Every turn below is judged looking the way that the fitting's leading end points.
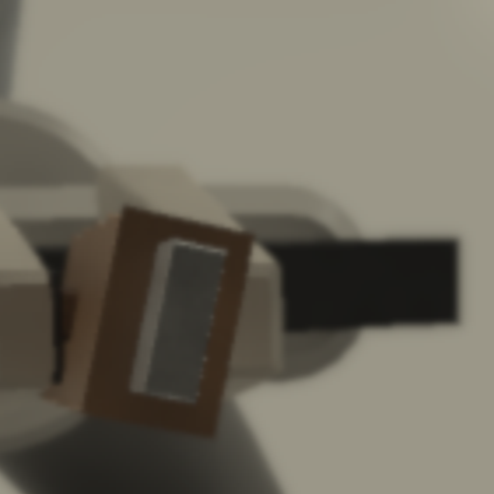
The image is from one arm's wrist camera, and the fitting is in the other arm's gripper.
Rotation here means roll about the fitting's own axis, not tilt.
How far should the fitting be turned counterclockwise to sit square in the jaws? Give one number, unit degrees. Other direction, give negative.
-14.0
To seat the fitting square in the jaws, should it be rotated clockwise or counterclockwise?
clockwise
